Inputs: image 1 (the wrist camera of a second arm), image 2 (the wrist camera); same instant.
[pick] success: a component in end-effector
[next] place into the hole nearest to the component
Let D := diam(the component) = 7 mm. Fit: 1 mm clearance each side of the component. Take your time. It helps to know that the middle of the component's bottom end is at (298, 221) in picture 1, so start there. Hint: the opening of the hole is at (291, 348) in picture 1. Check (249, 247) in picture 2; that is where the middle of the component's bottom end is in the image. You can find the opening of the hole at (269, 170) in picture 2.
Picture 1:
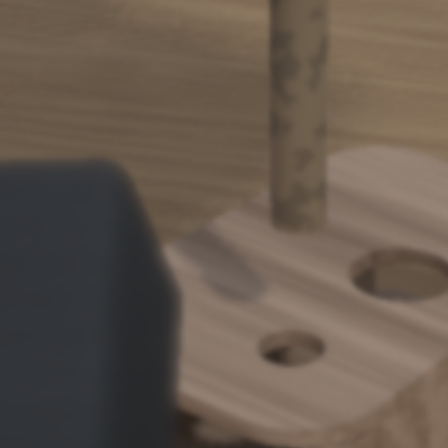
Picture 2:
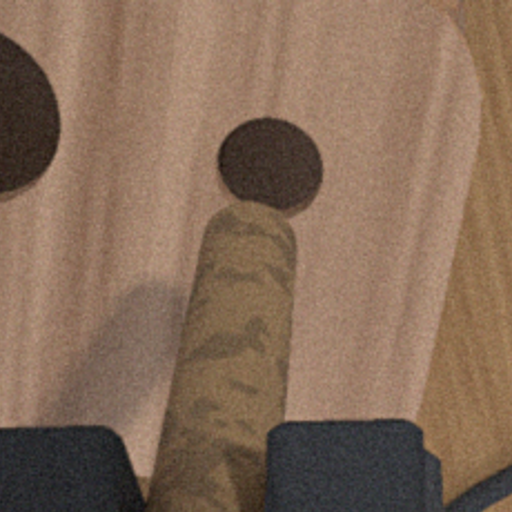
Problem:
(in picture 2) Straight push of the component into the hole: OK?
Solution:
Yes. It's lined up and straight, so slide it straight in.
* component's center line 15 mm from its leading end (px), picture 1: (298, 114)
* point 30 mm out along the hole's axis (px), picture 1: (292, 143)
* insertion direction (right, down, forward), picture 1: [-0.07, 0.86, 0.50]
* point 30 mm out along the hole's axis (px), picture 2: (246, 317)
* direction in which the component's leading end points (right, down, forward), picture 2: [-0.03, -0.52, 0.85]
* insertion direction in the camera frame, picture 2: [-0.02, -0.52, 0.85]
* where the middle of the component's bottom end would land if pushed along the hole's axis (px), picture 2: (263, 162)
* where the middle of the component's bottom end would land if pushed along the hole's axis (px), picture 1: (297, 347)
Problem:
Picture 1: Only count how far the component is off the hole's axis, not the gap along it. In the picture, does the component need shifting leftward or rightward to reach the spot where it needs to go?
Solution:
It needs shifting leftward.
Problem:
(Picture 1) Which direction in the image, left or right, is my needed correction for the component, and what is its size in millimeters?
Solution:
Left, 0.8 mm
